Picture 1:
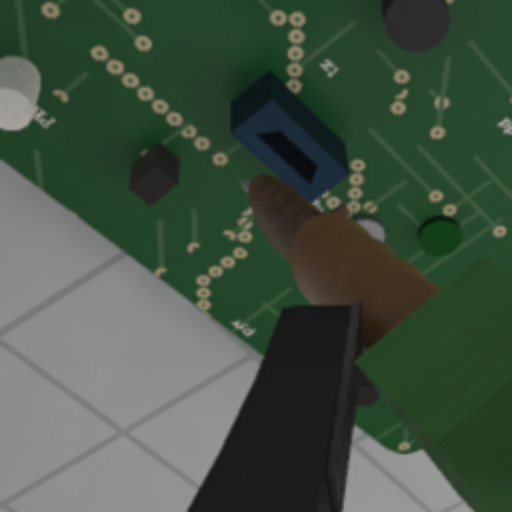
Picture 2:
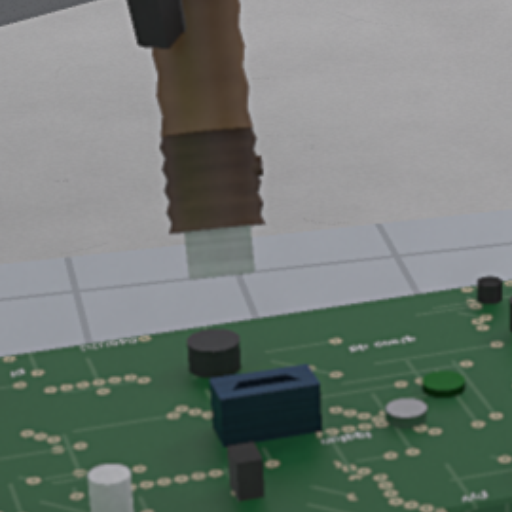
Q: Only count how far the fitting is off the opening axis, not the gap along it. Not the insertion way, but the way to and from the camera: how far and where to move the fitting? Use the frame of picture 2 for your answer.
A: 1 mm farther from the camera

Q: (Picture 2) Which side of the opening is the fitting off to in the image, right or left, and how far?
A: Left, 5 mm

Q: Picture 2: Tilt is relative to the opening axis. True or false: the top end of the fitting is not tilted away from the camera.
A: False

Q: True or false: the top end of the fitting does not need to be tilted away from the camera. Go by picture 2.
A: True

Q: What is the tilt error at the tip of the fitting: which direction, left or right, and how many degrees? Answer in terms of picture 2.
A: Right, 3°

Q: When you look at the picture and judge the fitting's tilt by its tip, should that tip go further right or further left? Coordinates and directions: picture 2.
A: The tip should go further left.
